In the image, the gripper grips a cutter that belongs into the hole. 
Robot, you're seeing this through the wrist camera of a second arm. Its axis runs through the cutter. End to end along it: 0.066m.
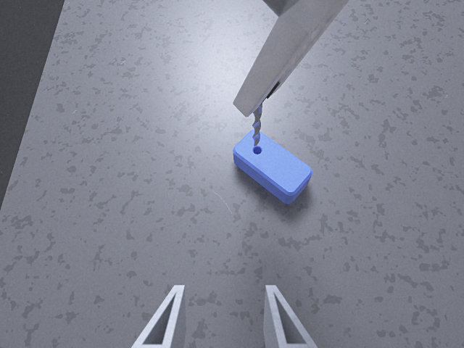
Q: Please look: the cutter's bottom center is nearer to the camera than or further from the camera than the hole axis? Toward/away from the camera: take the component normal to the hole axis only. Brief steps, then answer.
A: Bottom at (255, 143), hole at (257, 150)
Gap along the axis ≈ 13.4 mm
Pushed straight in, it lands at (255, 153)
Its miss has a component of 2.8 px nearer to the camera
Scale that way ≈ 1.23 px/mm
Offset = 2.8 / 1.23 = 2.3 mm
Answer: Nearer

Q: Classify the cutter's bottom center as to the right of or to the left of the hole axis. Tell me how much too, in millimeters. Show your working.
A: Bottom at (255, 143), hole at (257, 150)
Gap along the axis ≈ 13.4 mm
Pushed straight in, it lands at (255, 153)
Its miss has a component of 1.8 px to the left
Scale that way ≈ 1.41 px/mm
Offset = 1.8 / 1.41 = 1.3 mm
Answer: Left, 1.3 mm

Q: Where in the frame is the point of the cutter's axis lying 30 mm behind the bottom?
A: (257, 117)

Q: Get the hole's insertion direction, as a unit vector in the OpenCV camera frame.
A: [0.05, 0.42, 0.91]

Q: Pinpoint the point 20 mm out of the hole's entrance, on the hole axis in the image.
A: (258, 135)
